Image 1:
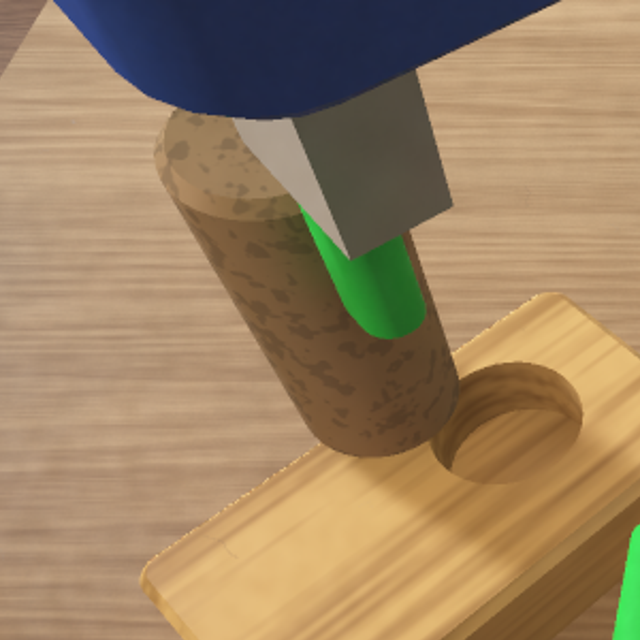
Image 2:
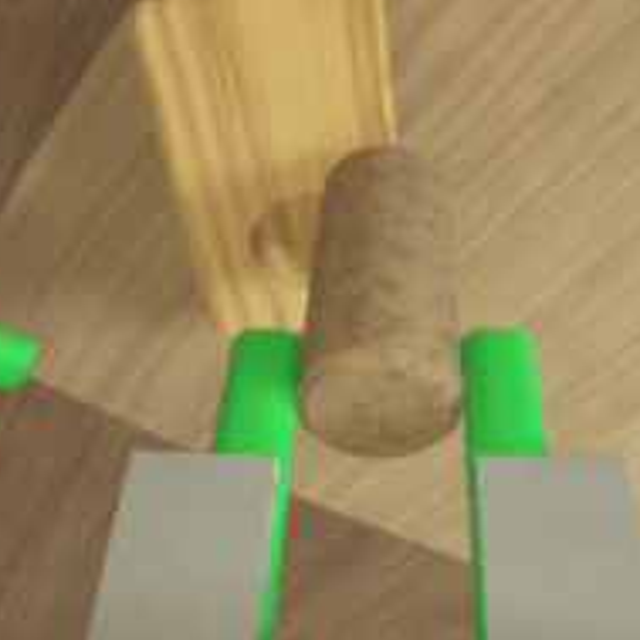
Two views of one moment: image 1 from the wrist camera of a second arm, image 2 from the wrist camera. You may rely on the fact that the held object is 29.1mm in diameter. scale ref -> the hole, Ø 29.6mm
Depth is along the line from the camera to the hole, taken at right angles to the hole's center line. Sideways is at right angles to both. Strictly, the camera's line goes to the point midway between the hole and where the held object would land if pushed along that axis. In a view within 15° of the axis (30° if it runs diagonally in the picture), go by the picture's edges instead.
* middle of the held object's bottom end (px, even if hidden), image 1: [383, 398]
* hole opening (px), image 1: [506, 421]
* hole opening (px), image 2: [310, 243]
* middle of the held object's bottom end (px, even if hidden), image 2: [386, 193]
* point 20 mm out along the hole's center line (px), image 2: [312, 296]
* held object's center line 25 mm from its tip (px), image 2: [383, 261]
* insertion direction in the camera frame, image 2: [-0.11, -0.68, 0.73]
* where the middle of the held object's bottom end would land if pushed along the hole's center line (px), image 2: [385, 187]
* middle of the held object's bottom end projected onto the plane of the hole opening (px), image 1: [388, 406]

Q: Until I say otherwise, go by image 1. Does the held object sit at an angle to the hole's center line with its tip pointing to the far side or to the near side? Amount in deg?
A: 6.0° to the far side

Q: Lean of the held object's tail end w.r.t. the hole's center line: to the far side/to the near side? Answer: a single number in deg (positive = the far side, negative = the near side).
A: -6.0

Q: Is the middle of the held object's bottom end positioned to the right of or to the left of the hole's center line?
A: left

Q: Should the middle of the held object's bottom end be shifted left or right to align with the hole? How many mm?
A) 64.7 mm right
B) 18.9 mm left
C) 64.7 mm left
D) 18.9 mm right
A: D

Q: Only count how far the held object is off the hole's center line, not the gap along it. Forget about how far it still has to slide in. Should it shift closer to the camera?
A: Yes

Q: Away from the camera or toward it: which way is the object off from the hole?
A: away

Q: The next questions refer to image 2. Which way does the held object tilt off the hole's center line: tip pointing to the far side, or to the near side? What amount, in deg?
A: 0.8° to the near side
